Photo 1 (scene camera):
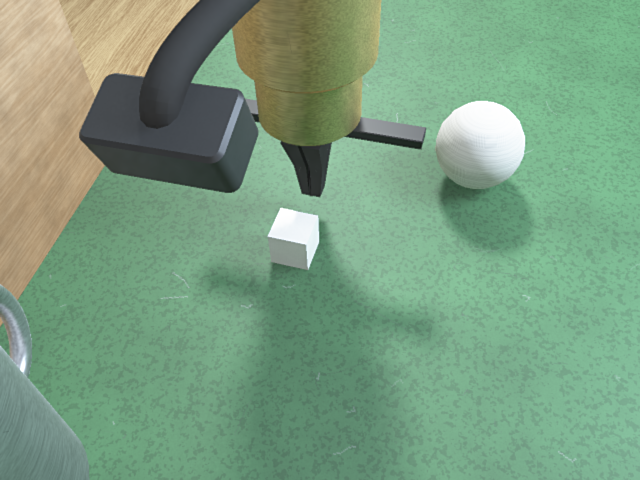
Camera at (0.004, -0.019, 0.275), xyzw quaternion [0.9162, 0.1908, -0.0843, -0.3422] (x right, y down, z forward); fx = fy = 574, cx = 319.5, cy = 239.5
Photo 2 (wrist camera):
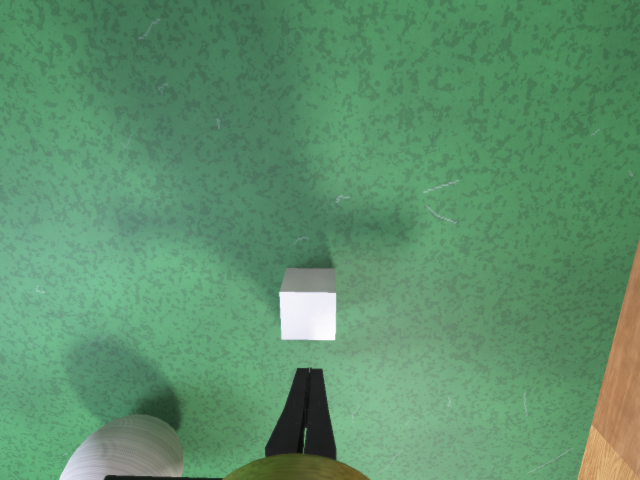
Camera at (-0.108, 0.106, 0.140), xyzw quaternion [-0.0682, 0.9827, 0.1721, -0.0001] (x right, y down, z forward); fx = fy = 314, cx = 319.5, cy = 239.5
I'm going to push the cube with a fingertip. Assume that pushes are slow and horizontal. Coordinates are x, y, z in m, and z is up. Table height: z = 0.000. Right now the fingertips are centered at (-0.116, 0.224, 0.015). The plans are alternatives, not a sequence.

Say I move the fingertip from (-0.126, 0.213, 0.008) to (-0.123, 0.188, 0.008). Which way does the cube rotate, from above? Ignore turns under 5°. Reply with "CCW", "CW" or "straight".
CCW

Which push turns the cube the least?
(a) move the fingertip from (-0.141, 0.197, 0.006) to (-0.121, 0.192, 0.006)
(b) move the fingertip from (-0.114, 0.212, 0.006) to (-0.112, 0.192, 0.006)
(b)

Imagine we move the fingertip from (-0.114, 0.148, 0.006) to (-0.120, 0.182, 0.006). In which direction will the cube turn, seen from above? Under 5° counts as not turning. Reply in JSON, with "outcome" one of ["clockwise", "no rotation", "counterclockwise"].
{"outcome": "clockwise"}

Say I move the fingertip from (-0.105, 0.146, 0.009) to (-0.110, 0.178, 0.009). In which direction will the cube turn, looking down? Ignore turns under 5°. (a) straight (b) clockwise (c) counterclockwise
a

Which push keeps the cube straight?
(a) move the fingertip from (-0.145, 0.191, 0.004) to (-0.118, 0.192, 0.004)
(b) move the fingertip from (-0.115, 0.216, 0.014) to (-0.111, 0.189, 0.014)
(b)

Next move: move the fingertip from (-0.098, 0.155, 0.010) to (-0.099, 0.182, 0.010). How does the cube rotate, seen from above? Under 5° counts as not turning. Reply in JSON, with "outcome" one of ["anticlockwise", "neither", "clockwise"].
{"outcome": "anticlockwise"}

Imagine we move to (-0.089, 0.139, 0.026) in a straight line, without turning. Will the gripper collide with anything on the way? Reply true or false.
true

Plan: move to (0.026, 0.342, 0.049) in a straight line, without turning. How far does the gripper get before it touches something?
About 0.079 m
